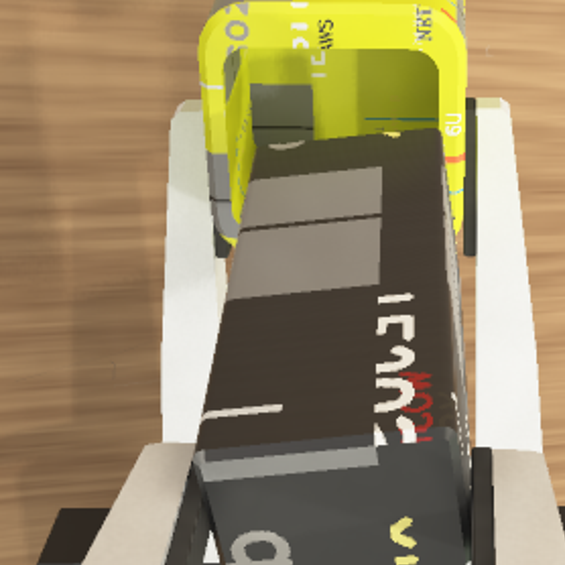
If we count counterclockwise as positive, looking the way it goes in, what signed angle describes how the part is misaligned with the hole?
7°

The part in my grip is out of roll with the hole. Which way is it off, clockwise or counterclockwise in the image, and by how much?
Counterclockwise, by 7°.

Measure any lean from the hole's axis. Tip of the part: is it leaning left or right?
Left.

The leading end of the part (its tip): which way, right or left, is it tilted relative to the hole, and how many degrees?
Left, 2°

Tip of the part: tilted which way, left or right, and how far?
2° to the left

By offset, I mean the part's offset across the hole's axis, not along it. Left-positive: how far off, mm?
-6 mm

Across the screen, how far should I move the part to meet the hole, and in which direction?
6 mm to the left

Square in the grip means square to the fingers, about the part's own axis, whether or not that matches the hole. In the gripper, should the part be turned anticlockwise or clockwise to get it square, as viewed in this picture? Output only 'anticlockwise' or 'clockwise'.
clockwise

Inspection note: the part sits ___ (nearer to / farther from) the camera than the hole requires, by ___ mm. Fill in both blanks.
Farther from, 3 mm

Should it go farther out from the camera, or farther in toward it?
Farther in toward the camera, 3 mm.
